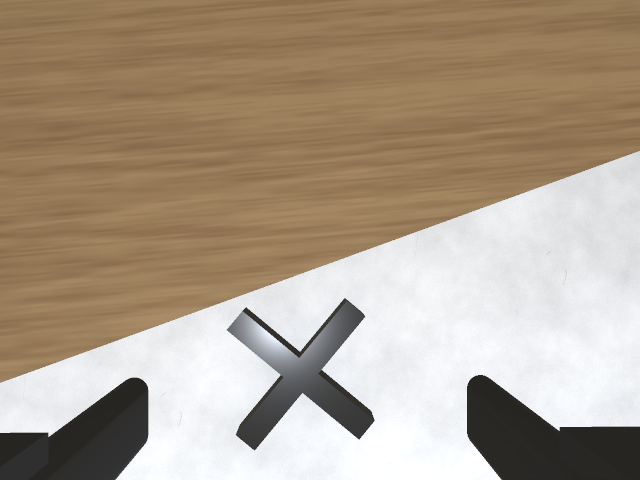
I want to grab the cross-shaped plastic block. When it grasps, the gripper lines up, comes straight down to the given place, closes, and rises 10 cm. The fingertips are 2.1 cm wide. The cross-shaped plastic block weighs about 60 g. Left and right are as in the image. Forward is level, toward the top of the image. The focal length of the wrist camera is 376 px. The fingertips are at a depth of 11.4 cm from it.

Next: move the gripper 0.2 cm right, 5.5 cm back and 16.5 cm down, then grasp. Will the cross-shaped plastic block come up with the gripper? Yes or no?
Yes

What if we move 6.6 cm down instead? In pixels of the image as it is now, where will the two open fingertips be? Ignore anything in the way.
(208, 350) and (410, 349)
